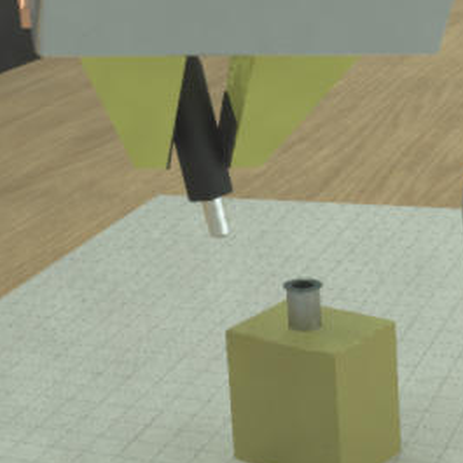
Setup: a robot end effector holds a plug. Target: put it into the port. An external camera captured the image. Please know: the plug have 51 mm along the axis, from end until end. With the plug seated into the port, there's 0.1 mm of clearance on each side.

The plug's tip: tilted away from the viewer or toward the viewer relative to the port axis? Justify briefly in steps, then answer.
If it were straight, the plug would be seen about 73° from end-on
It's seen about 77° from end-on
Its rear end leans 77 - 73 = 4° away from the viewer, so its tip points toward the viewer
Answer: Toward
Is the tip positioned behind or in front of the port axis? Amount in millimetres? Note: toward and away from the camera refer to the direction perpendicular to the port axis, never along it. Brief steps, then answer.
Tip at (221, 236), port at (302, 285)
Gap along the axis ≈ 15.5 mm
Pushed straight in, it lands at (225, 294)
Its miss has a component of 5.0 px toward the viewer
Scale that way ≈ 1.3 px/mm
Offset = 5.0 / 1.3 = 3.8 mm
Answer: In front, 3.8 mm
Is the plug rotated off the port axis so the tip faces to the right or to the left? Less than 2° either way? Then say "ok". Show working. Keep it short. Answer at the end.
Tip at (221, 236)
30 mm back along its center line: (192, 123)
If it were straight, that would be at (213, 121)
The difference has a component of 20.4 px to the left
At about 4.0 px/mm, that's 20.4 / 4.0 = 5.1 mm
Its rear end leans asin(5.1 / 30) = 10° that way, so its tip points to the right
Answer: Right
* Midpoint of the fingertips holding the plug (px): (193, 152)
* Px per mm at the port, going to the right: 3.9
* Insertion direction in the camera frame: [0.10, 0.97, 0.22]
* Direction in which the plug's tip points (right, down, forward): [0.25, 0.96, 0.13]
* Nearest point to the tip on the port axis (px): (299, 227)
